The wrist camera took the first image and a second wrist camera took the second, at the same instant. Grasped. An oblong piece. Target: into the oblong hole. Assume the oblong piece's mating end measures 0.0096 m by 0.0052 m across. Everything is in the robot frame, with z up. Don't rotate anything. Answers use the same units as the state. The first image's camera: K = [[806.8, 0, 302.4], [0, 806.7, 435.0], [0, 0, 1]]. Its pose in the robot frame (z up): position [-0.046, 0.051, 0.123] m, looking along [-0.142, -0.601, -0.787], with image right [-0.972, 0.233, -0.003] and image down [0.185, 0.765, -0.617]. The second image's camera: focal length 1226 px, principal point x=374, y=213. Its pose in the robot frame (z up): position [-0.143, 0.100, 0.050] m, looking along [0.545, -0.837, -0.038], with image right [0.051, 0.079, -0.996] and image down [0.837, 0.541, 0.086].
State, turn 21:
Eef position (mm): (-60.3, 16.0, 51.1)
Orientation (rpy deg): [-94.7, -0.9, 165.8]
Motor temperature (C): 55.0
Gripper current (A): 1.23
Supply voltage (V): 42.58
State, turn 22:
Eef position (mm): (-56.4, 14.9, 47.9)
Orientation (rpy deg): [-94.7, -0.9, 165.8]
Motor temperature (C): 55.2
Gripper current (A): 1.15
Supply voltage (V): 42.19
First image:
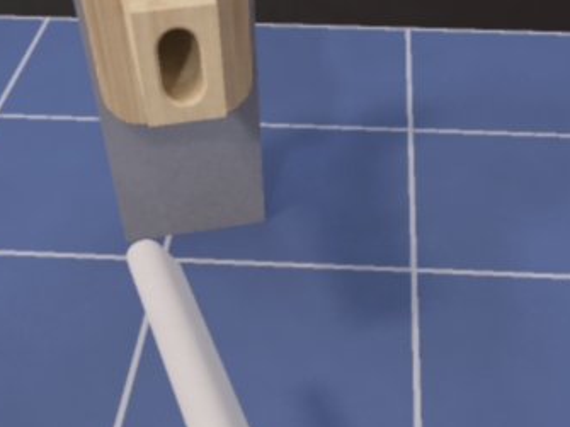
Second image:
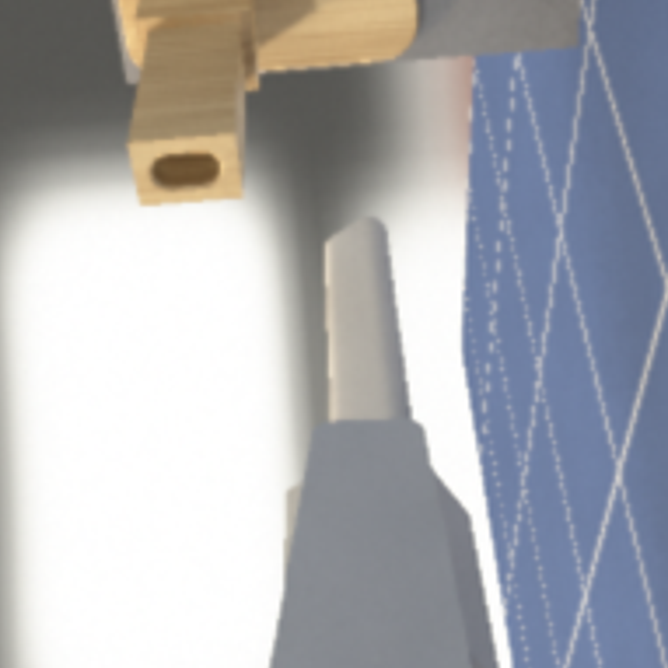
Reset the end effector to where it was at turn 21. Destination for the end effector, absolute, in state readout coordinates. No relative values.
(-60.3, 16.0, 51.1)
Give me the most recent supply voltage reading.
42.19 V
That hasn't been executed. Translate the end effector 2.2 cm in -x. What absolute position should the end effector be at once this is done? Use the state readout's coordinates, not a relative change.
(-78.4, 14.9, 47.9)
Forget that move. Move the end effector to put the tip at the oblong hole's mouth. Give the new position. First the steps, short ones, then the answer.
Now at (-56.4, 14.9, 47.9)
Move by (-8.1, -9.7, 23.2)
x: -56.4 - 8.1 = -64.5
y: 14.9 - 9.7 = 5.2
z: 47.9 + 23.2 = 71.1
=> (-64.5, 5.2, 71.1)
